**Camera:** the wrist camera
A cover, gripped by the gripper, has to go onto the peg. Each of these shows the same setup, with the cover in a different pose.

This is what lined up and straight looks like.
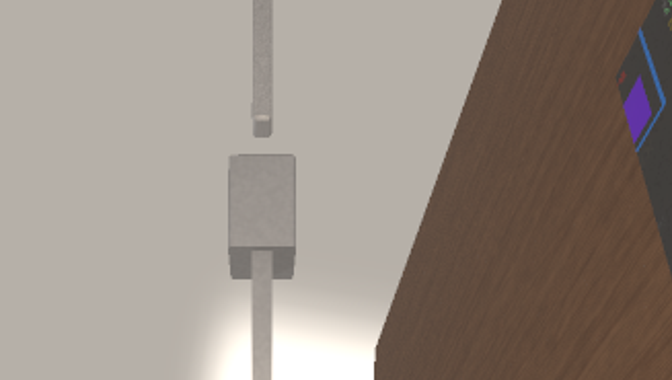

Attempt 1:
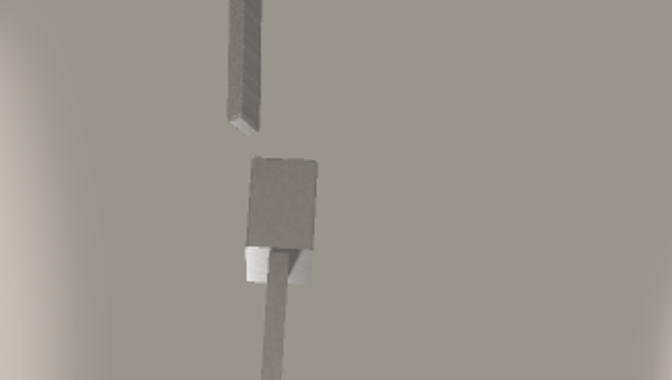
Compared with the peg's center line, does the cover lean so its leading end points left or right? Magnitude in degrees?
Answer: right, 3°
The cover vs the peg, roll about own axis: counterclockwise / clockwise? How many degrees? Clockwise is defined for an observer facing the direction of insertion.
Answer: clockwise, 32°
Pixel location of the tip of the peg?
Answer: (243, 127)

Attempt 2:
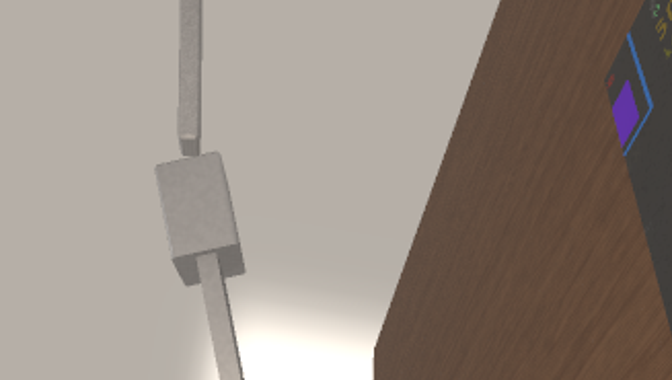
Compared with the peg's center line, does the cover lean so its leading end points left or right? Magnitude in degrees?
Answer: left, 11°
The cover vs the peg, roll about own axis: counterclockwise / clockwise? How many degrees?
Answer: counterclockwise, 4°
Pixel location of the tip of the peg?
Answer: (189, 147)

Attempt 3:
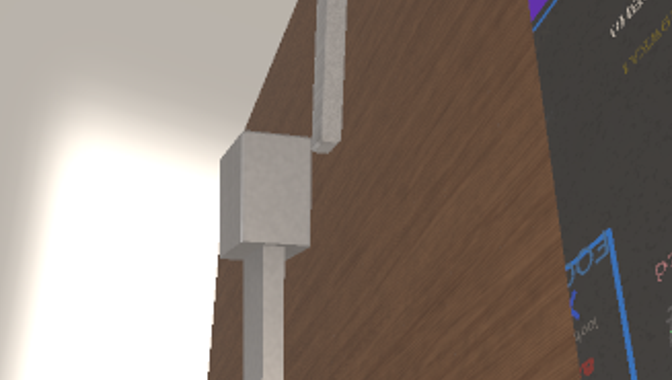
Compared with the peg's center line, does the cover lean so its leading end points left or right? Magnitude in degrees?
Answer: left, 2°
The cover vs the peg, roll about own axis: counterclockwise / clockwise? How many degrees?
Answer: clockwise, 5°
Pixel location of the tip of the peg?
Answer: (325, 147)

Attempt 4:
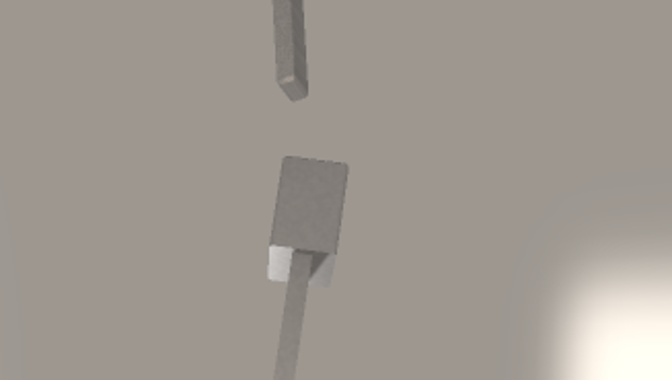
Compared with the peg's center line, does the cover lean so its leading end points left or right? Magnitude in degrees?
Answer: right, 11°
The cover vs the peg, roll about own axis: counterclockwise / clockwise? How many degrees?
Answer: clockwise, 26°
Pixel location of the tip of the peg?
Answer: (293, 91)

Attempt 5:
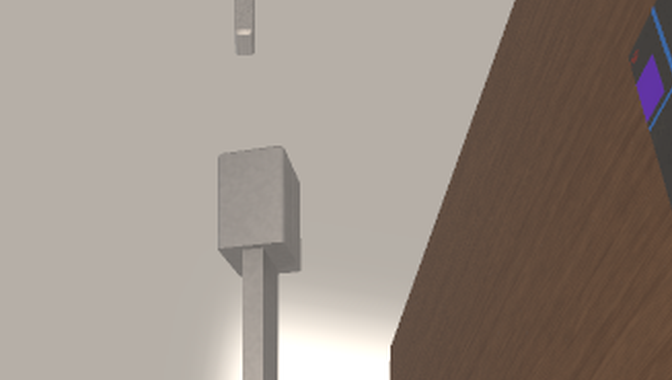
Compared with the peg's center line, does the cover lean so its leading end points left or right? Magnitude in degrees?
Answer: 0°
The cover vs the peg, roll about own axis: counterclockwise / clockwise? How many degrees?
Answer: counterclockwise, 13°
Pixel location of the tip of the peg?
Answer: (244, 45)

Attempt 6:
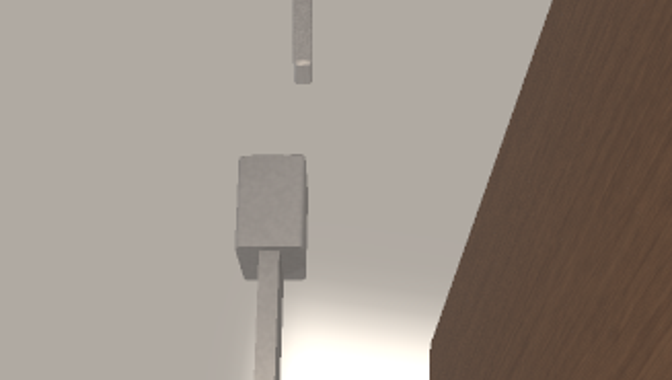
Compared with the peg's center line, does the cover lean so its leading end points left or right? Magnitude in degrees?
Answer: right, 2°
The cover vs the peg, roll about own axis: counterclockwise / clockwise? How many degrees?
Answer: counterclockwise, 1°
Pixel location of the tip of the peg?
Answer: (303, 74)

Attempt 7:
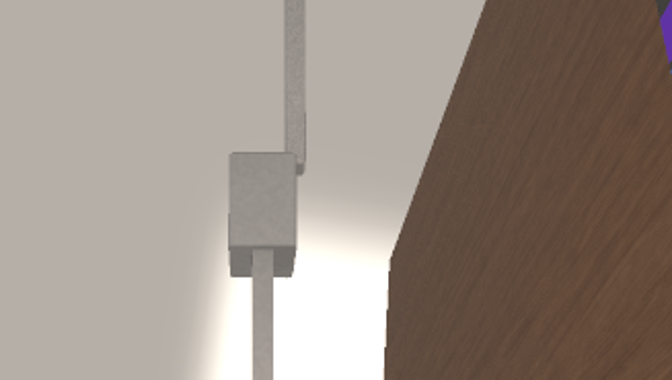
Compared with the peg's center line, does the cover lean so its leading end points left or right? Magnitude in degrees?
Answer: 0°
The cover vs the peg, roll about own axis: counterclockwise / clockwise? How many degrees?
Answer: clockwise, 2°
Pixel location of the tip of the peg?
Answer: (295, 169)
